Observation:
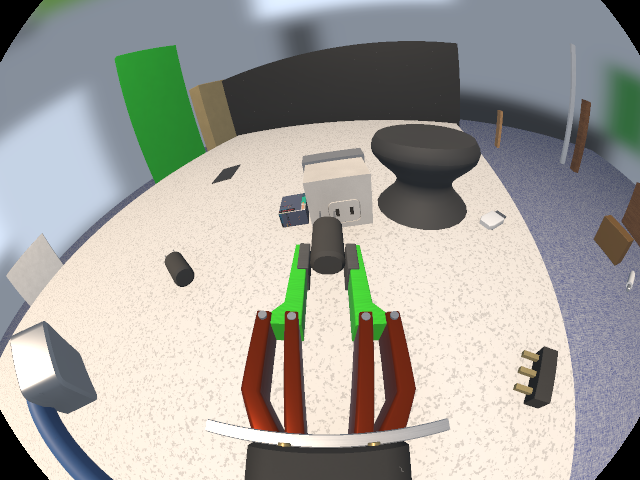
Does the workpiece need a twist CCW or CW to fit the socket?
It needs a 9° twist CCW.
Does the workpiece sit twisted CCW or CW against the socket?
It sits twisted 9° CW.
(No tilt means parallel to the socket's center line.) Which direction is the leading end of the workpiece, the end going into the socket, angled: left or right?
right
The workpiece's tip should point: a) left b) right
a
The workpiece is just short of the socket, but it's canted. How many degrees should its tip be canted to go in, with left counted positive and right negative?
+2°
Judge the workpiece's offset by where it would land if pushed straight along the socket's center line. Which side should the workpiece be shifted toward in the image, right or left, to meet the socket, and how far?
Right, 16 mm
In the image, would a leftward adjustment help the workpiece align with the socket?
No
